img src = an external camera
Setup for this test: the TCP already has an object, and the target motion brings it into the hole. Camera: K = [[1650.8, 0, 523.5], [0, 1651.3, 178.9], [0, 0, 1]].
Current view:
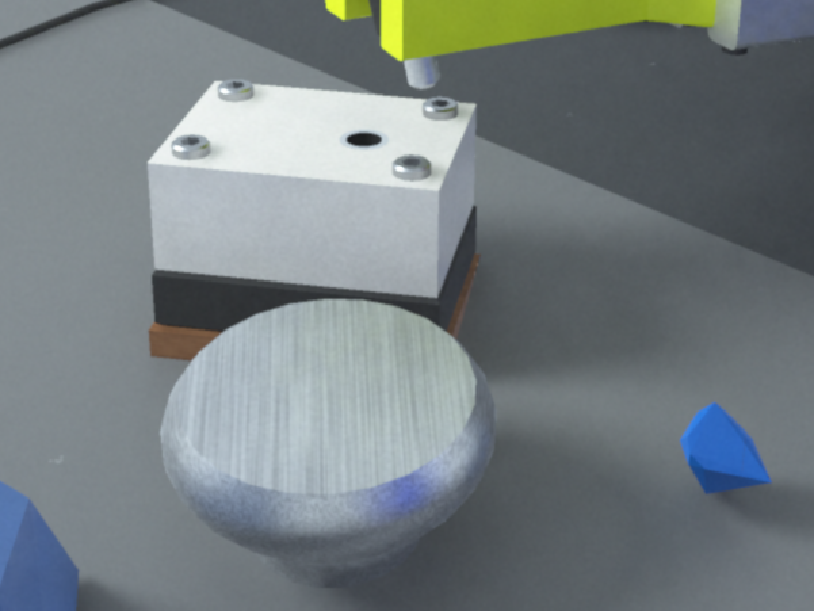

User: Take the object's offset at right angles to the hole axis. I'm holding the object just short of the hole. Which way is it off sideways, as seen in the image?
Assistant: Right.
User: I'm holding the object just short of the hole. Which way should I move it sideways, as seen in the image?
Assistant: Left.
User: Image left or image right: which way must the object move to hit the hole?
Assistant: Image left
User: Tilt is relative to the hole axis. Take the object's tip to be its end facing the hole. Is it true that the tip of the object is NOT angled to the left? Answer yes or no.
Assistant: yes
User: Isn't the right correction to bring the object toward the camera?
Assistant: Yes
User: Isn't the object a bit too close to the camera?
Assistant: No
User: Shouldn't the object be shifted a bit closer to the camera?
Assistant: Yes
